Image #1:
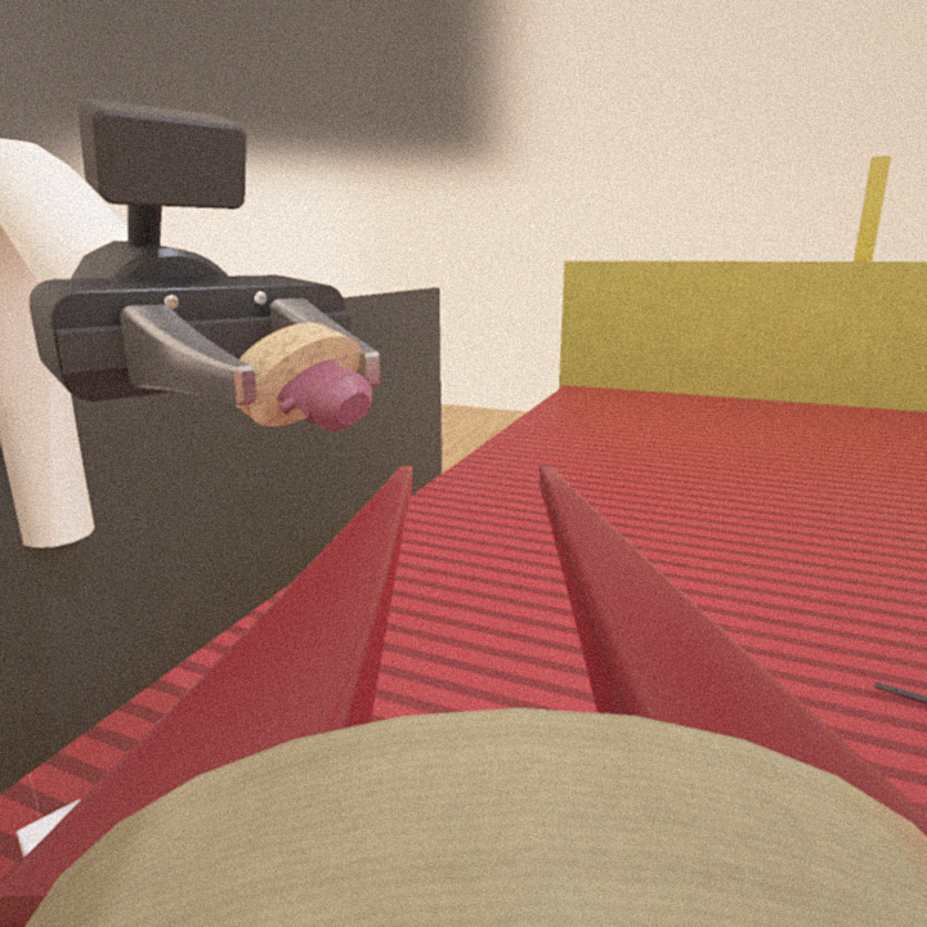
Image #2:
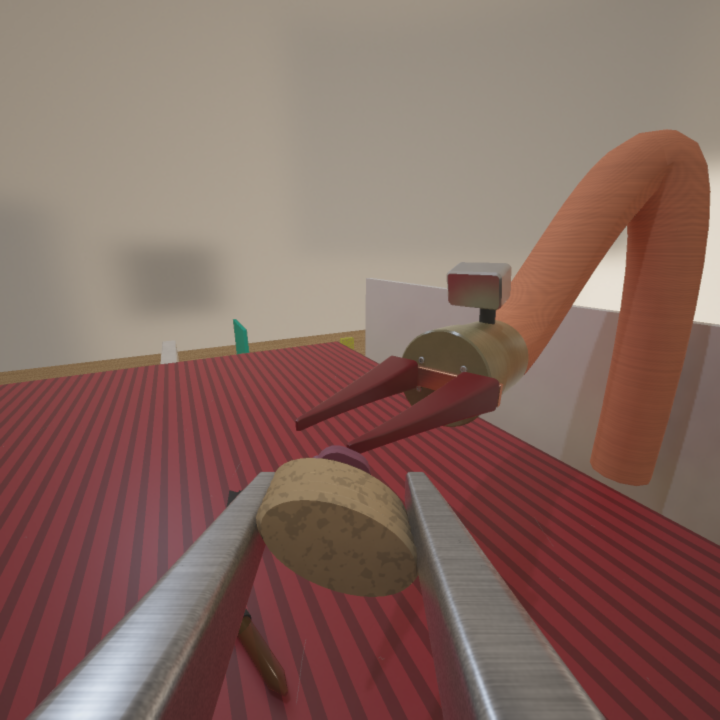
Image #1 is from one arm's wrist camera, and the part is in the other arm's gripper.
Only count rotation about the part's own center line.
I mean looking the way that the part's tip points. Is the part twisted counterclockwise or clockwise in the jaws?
clockwise
